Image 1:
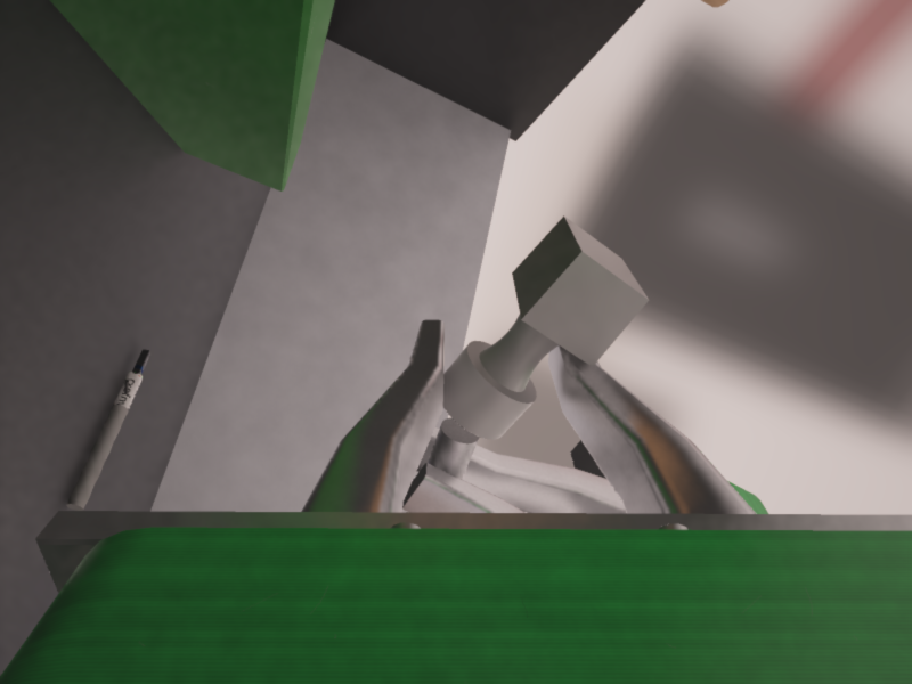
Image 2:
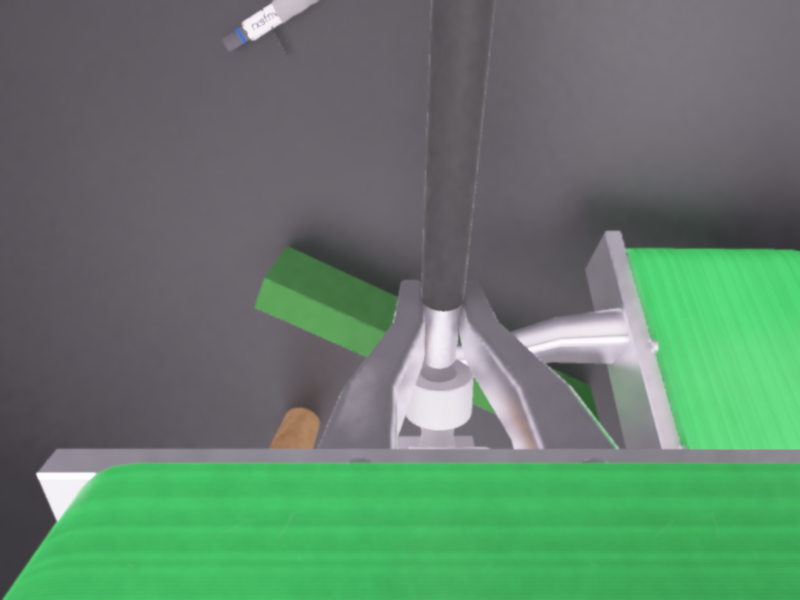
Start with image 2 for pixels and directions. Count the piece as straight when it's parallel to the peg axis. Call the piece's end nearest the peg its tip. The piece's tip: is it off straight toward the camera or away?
Away, by 18°.
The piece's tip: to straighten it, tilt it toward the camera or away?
Toward, by 18°.
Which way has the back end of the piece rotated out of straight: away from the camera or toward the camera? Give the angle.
Toward the camera, 18°
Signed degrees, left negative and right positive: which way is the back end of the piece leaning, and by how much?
+3°
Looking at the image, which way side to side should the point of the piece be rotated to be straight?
Right
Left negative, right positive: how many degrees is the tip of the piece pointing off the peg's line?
-3°
